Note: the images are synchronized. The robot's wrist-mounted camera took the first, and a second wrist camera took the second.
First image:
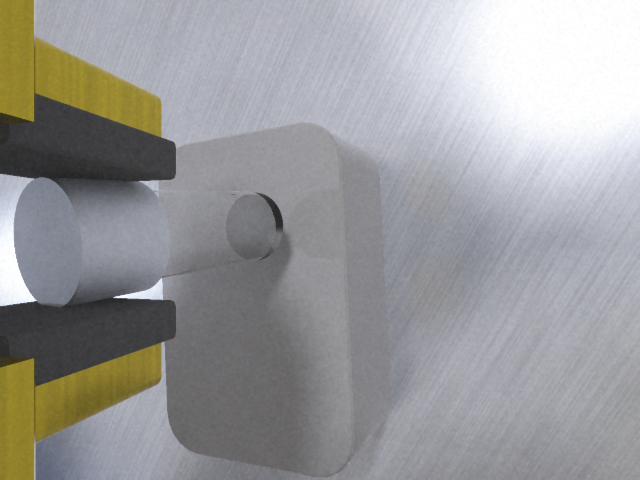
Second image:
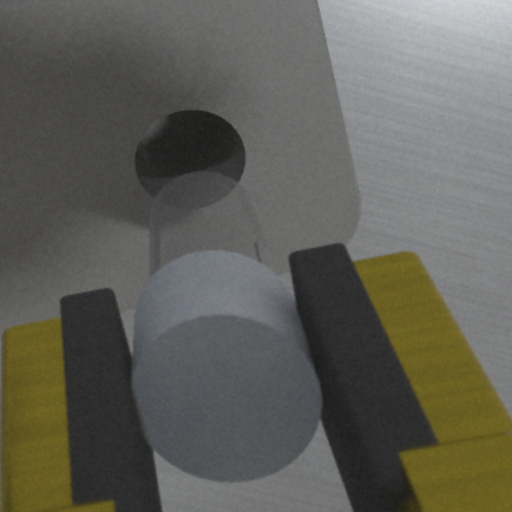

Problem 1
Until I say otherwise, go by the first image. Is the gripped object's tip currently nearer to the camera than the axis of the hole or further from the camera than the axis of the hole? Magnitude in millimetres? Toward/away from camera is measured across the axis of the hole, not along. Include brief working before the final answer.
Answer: The first image: tip at [250, 226], hole at [253, 226]
The second image: tip at [203, 219], hole at [190, 160]
Let g be the gap along the axis, d the offset away from the first image's camera, and s the offset downward in the first image
s ≈ 0.0 mm
In the first image it looks 0.5 mm out along the axis: 0.56 g + 0.83 d = 0.5
In the second image it looks 8.0 mm out along the axis: 0.46 g - 0.88 d - 0.12 s = 8.0
Solving: g = 8.1 mm, d = -4.9 mm
Answer: nearer, 4.9 mm
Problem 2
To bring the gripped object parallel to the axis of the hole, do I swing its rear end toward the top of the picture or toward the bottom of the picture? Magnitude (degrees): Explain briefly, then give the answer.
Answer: Tip at [250, 226]
30 mm back along its center line: [119, 237]
If it were straight, that would be at [136, 220]
The difference has a component of 17.6 px toward the bottom of the picture
At about 6.66 px/mm, that's 17.6 / 6.66 = 2.6 mm
Its rear end leans asin(2.6 / 30) = 5° that way, so its tip points toward the top of the picture
Answer: up, 5°
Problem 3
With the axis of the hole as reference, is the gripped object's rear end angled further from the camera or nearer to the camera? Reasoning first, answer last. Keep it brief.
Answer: If it were straight, the gripped object would be seen about 34° from end-on
It's seen about 41° from end-on
Its rear end leans 41 - 34 = 7° further from the camera, so its tip points nearer to the camera
Answer: further
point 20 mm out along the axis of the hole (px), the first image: [194, 223]
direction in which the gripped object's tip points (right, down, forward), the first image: [0.54, -0.08, 0.84]
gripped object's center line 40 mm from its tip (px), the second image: [224, 394]
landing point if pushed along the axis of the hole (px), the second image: [195, 190]
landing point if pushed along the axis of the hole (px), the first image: [271, 227]
